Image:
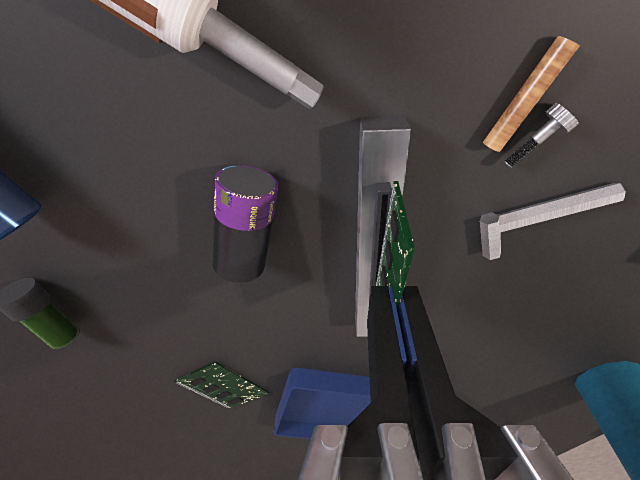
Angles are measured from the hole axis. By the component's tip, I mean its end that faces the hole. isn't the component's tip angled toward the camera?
yes
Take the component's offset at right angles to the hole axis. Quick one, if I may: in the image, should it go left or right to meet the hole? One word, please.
left
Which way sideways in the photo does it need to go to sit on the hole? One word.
left
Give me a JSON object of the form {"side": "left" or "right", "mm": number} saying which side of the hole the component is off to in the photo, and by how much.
{"side": "right", "mm": 2.2}
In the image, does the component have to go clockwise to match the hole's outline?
No.
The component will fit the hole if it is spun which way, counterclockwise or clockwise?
counterclockwise
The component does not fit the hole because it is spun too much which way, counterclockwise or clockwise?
clockwise
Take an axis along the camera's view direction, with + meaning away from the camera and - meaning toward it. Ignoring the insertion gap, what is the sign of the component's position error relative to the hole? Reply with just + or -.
-
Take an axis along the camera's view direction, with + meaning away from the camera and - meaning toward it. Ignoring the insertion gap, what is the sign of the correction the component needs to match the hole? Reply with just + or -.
+
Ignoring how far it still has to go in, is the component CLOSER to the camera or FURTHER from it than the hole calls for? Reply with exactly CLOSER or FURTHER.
CLOSER
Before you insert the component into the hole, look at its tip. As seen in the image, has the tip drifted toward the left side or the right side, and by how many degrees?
The right side, 1.5 degrees
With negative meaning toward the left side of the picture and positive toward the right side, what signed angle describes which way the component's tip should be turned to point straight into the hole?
-1.5°
